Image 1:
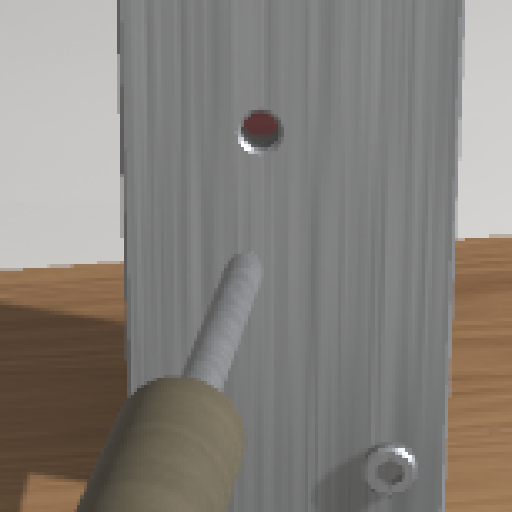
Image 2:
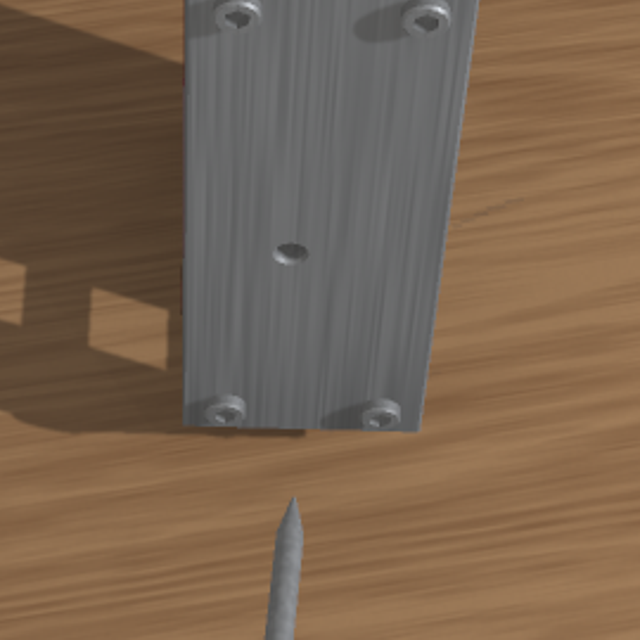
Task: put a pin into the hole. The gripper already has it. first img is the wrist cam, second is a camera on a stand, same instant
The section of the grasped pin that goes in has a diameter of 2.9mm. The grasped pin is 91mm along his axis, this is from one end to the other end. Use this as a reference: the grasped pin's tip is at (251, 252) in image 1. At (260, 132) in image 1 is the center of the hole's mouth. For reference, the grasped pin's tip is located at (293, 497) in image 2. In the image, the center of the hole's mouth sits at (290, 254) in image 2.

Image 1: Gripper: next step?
Swing the pin's rear end 6 degrees right, pivoting on its tip. Shift the pin 1.0 mm away from the camera. Then guide it straight in.
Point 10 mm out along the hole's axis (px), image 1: (258, 169)
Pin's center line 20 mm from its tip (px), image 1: (214, 349)
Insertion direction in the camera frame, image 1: [0.02, -0.46, 0.89]
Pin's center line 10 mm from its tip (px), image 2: (284, 583)
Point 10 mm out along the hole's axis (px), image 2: (291, 327)
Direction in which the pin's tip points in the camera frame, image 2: [0.15, -0.67, 0.73]
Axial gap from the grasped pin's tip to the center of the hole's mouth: 32.0 mm
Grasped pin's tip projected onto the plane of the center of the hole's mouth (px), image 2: (290, 248)
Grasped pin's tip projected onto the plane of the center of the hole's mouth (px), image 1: (259, 121)

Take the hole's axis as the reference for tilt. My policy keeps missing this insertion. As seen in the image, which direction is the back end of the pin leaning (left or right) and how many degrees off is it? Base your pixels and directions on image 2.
Left, 6 degrees
